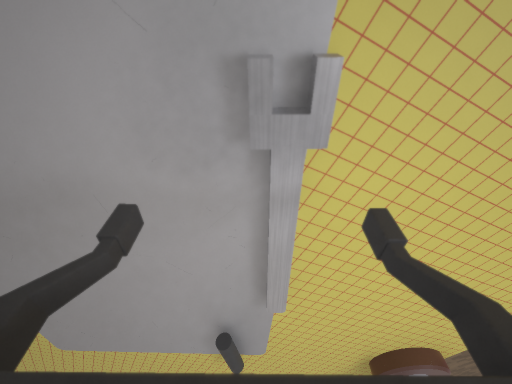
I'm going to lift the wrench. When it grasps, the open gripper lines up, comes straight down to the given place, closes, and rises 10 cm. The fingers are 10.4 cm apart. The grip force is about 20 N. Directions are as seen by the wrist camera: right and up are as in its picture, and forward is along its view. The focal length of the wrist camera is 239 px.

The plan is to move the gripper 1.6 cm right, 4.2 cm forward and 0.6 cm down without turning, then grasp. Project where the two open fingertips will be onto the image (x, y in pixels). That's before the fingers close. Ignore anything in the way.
(198, 217) and (360, 220)

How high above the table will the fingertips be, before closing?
0.3 cm

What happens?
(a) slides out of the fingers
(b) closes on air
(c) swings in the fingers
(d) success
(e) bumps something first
d
